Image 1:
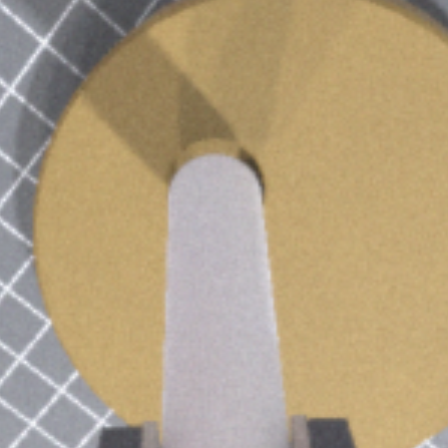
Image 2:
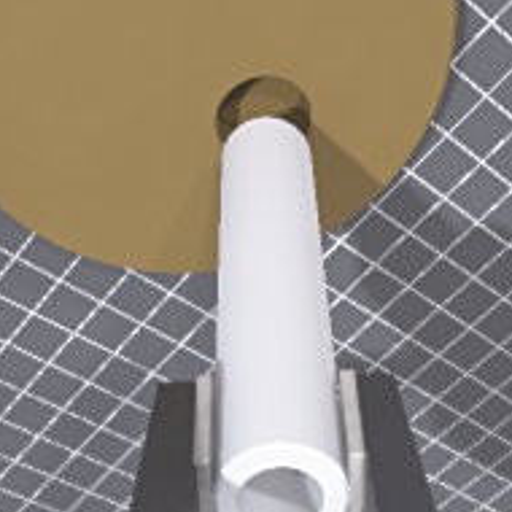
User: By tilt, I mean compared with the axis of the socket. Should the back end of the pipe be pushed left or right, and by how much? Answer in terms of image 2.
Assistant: Right, 4.2°
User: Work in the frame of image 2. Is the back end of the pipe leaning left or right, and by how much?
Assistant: Left, 4.2°
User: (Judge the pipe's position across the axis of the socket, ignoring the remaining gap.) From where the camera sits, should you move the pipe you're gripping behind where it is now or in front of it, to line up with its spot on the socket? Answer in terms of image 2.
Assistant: In front
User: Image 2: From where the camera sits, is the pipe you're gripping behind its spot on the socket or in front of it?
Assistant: Behind
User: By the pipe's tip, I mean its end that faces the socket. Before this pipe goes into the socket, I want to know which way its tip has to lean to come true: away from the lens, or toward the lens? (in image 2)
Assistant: Toward the lens
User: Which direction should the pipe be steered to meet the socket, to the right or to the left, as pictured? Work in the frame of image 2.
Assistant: It should be steered to the right.
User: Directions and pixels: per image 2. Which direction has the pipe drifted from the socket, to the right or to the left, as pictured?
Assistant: It has drifted to the left.
